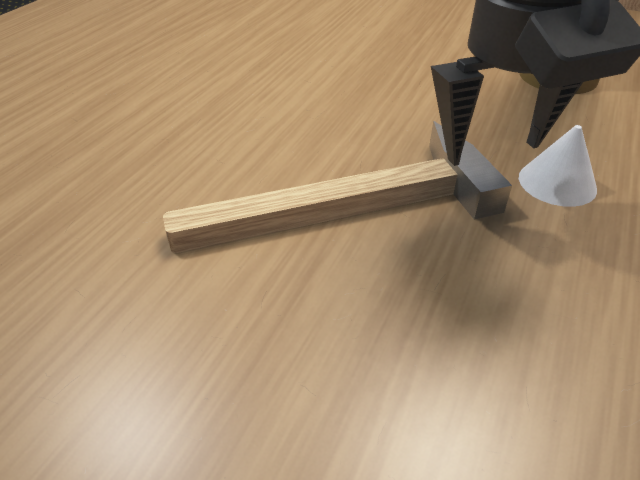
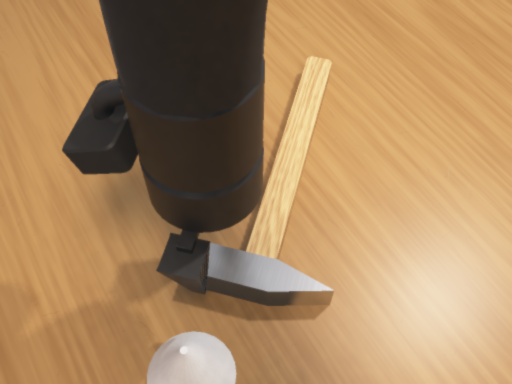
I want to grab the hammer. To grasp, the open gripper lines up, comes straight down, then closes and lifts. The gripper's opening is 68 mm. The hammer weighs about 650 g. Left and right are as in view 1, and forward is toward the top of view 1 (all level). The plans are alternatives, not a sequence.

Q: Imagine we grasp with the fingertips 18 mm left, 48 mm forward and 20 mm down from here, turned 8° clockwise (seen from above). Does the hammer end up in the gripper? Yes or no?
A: No

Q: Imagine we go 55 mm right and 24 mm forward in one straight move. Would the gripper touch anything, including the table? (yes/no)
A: yes

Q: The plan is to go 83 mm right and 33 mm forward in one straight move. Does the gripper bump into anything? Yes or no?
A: Yes

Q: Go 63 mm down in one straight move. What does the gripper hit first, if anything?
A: The table
